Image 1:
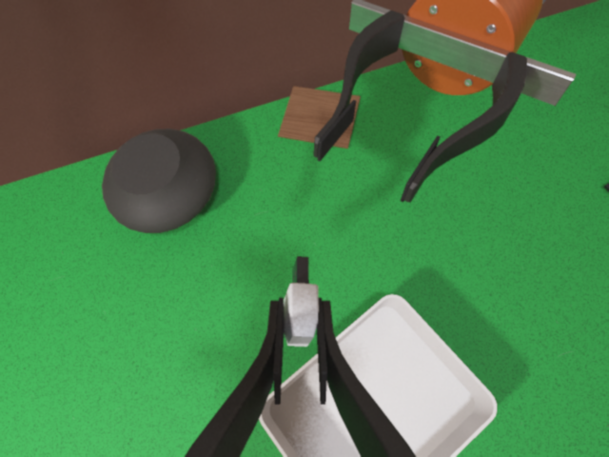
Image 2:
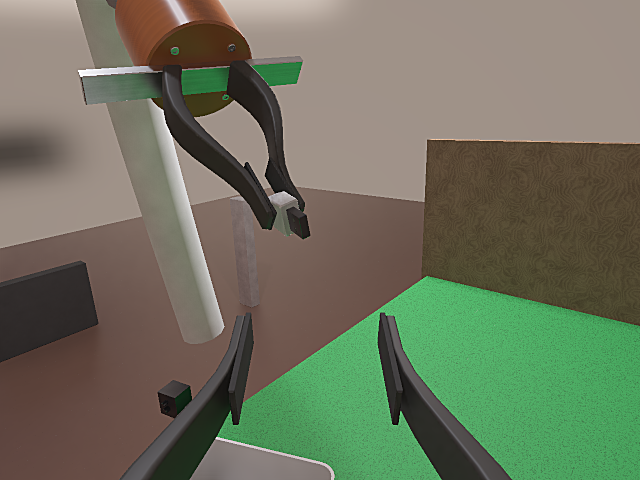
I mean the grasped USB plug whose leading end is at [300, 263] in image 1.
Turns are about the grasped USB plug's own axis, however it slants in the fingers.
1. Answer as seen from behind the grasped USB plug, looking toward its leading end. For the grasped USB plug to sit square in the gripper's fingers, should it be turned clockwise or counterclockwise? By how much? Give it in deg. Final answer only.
counterclockwise, 10 deg
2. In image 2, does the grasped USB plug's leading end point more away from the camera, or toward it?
toward
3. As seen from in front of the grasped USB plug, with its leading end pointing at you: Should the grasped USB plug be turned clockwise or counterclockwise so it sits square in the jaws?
clockwise
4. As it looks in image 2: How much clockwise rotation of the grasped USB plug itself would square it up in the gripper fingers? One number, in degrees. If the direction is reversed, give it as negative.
+10
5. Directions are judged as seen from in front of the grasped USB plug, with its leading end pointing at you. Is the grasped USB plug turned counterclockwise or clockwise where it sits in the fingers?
counterclockwise
